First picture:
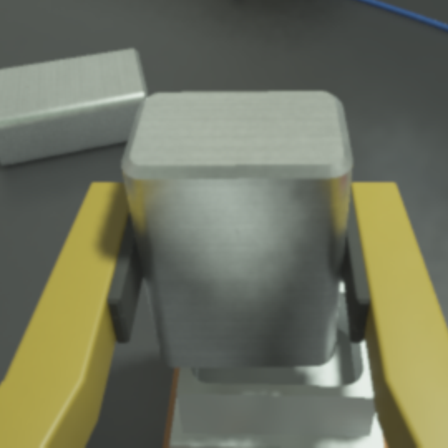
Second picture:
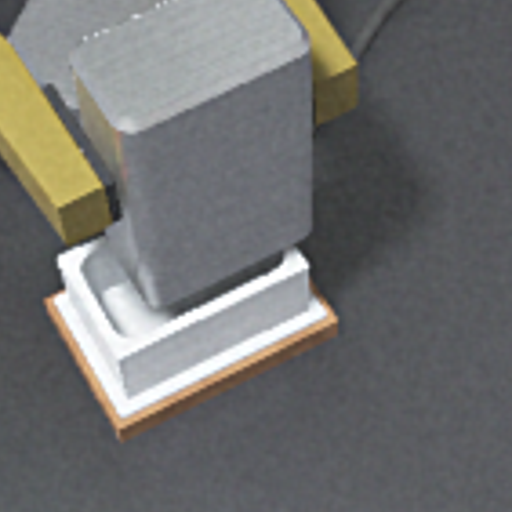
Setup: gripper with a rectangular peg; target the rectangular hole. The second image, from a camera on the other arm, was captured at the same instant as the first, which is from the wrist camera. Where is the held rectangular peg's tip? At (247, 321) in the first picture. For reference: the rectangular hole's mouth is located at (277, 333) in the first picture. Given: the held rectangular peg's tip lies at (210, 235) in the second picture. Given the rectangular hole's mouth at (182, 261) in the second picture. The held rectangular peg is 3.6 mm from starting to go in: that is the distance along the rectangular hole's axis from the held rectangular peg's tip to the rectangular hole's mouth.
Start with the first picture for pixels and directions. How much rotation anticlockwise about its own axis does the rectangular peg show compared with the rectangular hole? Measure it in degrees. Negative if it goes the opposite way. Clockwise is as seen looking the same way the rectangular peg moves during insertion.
0.9
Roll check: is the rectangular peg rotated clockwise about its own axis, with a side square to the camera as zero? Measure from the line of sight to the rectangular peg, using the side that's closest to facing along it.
Yes
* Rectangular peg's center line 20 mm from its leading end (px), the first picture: (244, 246)
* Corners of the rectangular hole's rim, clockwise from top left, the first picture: (200, 288), (354, 290), (366, 386), (188, 383)
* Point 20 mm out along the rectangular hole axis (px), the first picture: (278, 261)
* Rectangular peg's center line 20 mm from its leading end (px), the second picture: (201, 156)
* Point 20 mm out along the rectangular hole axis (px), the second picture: (170, 186)
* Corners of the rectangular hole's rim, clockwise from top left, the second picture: (72, 261), (239, 182), (293, 262), (122, 345)
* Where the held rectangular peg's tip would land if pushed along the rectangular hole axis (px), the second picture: (211, 247)
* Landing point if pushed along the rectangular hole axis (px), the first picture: (248, 333)
